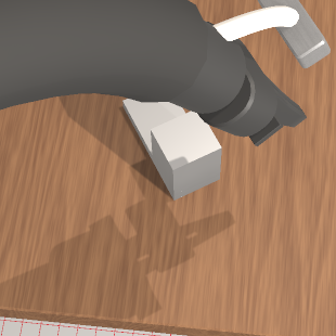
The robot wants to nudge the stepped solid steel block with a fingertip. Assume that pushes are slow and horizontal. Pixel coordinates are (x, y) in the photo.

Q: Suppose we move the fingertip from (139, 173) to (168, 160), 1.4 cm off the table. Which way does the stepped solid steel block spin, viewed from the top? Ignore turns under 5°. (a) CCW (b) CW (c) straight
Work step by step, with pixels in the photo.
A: In the photo, it goes mostly right.
The center of mass is at (180, 147). Projected to the push's height, it's at (180, 153).
The push's line passes through the center of mass.
Pushing right, through the center of mass, slides it with almost no turn.
Answer: c
